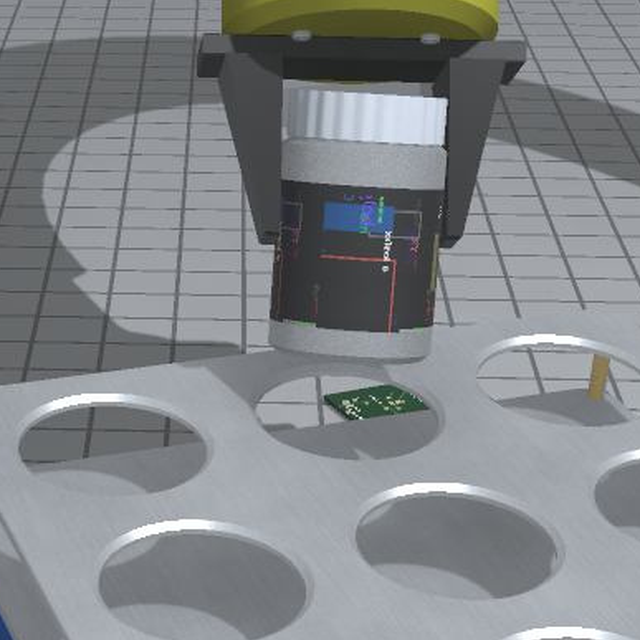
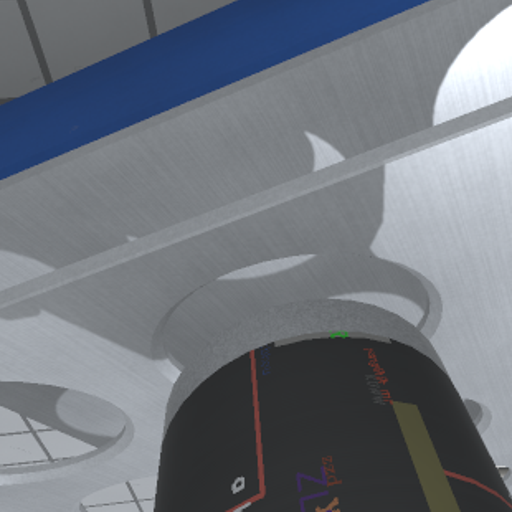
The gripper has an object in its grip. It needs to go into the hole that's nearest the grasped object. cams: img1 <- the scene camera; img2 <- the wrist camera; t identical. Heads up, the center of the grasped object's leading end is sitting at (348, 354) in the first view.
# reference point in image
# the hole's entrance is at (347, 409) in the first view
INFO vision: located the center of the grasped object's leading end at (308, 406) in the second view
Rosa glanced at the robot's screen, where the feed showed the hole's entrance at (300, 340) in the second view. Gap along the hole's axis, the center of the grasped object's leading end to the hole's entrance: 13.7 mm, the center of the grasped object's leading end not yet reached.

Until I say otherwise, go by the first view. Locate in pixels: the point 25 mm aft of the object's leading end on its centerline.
(355, 261)

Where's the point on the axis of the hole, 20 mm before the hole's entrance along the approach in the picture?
(353, 344)

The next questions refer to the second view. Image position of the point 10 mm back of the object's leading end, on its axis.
(319, 465)

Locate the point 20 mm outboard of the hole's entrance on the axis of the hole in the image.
(318, 463)

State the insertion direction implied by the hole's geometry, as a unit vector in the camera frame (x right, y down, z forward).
[-0.14, -0.65, 0.74]

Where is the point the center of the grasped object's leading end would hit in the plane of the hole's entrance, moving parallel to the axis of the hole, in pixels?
(296, 324)

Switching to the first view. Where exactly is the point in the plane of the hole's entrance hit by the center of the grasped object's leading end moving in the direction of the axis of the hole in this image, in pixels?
(343, 399)

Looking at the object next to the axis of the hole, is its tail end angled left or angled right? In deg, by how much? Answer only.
Left, 1°

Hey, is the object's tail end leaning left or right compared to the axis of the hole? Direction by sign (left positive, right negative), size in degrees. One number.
+1

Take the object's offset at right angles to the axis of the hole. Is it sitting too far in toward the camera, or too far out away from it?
Too far out away from it

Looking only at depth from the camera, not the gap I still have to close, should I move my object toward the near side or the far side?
Toward the near side.

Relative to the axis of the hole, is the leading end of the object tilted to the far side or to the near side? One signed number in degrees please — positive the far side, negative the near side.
-21

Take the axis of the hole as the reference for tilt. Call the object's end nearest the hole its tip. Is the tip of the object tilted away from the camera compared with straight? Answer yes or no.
no

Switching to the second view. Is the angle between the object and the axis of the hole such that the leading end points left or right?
Left

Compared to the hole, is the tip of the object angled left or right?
Left.
